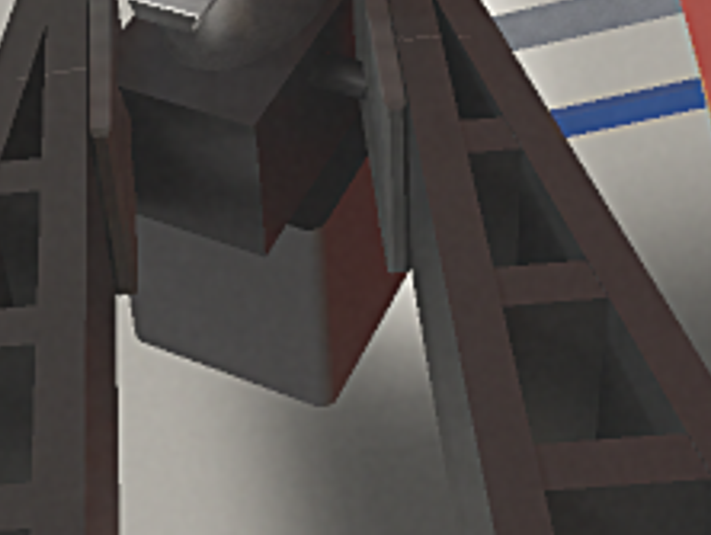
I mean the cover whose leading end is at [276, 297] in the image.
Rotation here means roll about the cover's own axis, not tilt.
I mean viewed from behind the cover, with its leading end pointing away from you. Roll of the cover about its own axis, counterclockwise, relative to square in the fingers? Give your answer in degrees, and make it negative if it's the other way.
-30
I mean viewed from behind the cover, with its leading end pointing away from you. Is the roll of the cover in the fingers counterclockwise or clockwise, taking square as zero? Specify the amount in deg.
clockwise, 30°
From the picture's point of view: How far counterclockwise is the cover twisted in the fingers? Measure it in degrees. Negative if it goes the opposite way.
-30
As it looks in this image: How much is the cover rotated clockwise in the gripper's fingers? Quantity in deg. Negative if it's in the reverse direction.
30
